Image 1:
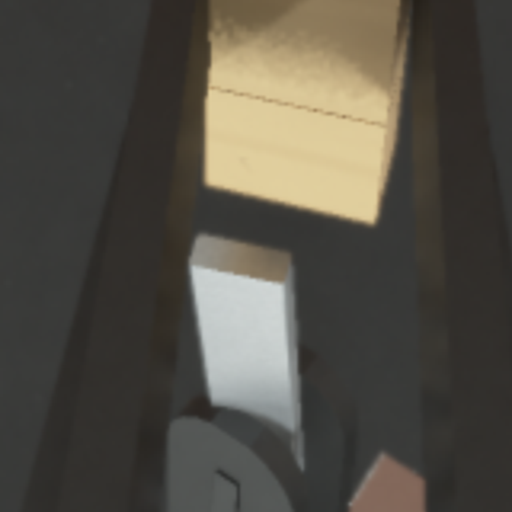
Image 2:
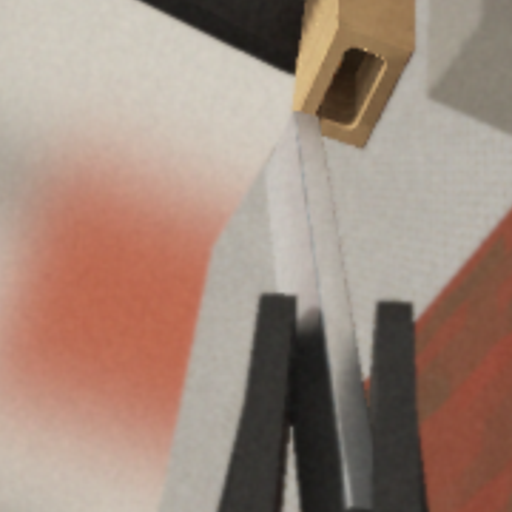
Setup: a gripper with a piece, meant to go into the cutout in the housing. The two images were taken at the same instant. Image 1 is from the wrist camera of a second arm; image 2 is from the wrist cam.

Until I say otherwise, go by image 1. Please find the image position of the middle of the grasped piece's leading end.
[240, 259]
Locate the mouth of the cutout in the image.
[301, 166]
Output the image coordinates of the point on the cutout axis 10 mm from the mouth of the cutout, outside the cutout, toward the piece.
[297, 233]
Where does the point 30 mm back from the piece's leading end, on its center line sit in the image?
[255, 399]
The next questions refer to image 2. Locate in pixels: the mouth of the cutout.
[350, 89]
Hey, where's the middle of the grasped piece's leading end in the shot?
[292, 145]
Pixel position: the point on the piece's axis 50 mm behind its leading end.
[338, 496]
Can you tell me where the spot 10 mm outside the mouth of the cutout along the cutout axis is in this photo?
[348, 137]
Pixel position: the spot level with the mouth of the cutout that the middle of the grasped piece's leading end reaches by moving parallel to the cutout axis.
[297, 103]
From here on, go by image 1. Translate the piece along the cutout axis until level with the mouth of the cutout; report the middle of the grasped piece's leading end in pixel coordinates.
[242, 198]
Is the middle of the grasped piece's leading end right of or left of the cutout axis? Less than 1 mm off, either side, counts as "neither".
left
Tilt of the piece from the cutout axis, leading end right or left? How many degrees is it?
left, 4°
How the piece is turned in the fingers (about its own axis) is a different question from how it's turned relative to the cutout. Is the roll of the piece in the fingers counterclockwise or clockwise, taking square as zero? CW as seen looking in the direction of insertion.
clockwise
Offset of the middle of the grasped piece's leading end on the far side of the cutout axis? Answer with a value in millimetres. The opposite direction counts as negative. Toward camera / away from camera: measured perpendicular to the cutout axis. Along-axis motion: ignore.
-4.3
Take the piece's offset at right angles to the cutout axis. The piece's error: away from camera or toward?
Toward the camera.
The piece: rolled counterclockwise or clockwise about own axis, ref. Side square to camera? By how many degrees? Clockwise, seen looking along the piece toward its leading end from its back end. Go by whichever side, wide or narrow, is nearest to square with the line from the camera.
counterclockwise, 20°
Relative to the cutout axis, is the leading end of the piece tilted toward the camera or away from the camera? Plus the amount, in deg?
toward, 8°
